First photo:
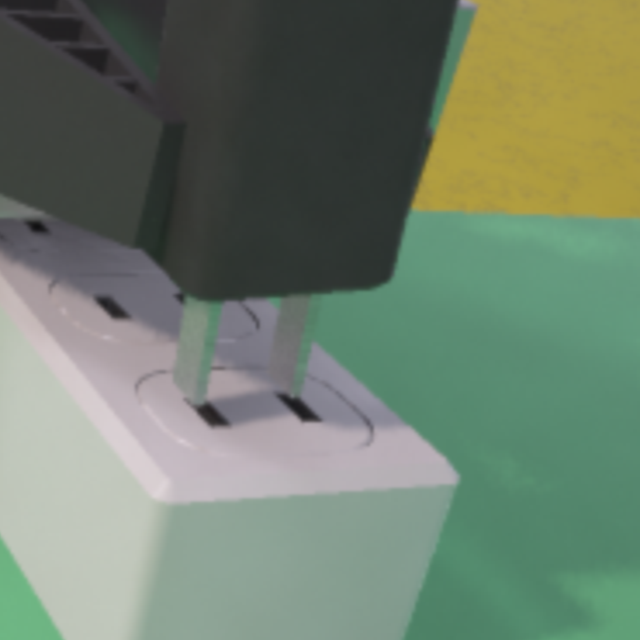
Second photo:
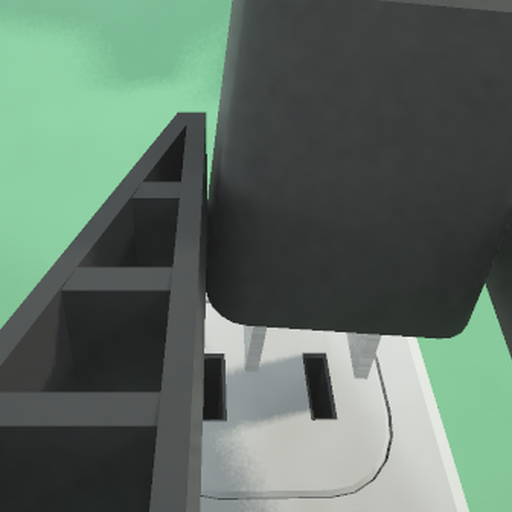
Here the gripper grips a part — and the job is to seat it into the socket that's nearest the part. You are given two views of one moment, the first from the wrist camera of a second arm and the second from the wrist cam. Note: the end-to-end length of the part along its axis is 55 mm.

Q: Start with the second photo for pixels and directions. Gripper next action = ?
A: Tilt the part's tail end 3.5 deg left, pivoting on its tip. Move the part 4 mm left and 3 mm closer to the camera. Then push it straight in.
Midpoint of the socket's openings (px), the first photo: [253, 409]
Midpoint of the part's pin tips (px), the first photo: [235, 390]
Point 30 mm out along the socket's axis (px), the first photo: [312, 183]
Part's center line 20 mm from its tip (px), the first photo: [264, 239]
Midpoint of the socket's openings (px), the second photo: [266, 385]
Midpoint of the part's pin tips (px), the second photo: [302, 350]
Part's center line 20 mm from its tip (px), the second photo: [332, 232]
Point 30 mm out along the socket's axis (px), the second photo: [287, 201]
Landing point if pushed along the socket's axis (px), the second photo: [299, 370]
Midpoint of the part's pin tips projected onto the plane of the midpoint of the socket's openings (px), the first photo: [228, 418]

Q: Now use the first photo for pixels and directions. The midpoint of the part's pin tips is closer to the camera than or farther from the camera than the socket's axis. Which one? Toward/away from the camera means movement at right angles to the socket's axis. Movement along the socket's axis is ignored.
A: Closer

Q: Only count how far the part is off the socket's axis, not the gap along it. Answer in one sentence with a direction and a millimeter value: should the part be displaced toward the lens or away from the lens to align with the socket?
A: It should be displaced 4 mm away from the lens.

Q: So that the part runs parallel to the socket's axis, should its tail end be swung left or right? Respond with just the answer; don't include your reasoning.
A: Right

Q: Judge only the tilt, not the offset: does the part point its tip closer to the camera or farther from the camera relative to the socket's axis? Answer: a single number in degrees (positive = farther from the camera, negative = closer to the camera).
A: +1.9
